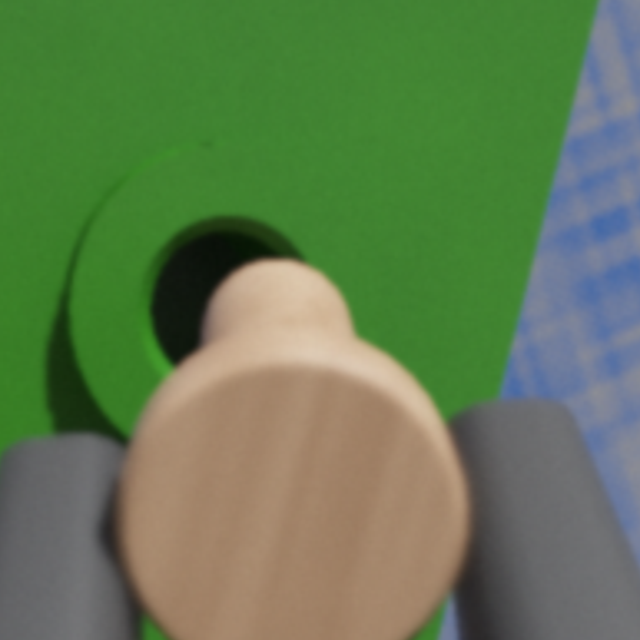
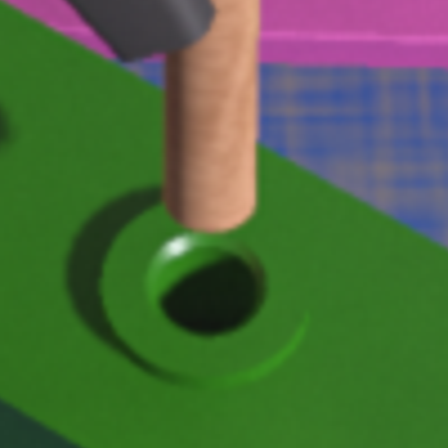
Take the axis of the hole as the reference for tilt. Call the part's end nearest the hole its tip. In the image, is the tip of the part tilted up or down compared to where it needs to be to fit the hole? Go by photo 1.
up

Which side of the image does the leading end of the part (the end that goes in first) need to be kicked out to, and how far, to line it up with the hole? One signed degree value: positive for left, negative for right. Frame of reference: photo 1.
13°

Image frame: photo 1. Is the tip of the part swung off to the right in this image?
Yes.
